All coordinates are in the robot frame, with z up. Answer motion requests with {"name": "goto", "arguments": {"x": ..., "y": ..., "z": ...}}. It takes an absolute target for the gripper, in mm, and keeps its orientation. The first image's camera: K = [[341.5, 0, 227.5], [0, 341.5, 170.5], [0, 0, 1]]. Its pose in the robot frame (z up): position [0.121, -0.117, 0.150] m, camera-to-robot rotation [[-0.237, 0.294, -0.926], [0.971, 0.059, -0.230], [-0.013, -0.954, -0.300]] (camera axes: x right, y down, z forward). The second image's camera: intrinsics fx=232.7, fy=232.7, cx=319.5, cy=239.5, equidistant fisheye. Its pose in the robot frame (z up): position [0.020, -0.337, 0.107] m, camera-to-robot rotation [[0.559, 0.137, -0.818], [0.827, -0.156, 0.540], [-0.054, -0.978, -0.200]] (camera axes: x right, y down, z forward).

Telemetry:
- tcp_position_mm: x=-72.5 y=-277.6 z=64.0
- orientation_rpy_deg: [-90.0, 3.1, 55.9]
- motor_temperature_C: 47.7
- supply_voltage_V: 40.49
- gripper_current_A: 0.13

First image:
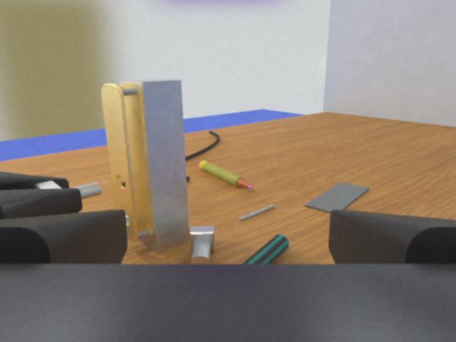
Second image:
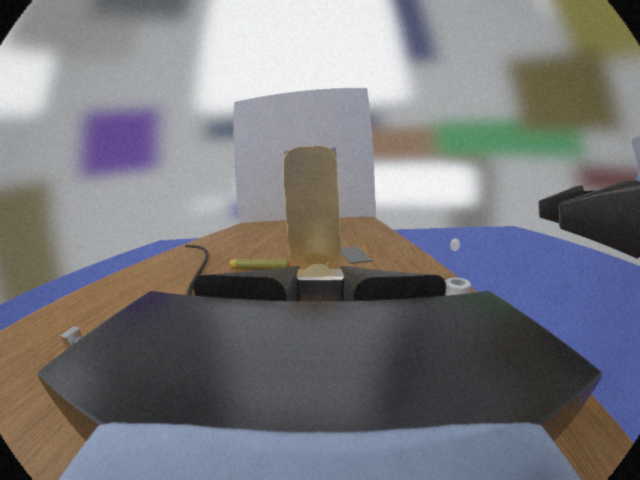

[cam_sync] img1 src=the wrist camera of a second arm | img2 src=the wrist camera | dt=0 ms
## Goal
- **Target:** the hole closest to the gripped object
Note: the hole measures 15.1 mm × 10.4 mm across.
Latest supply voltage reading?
40.49 V
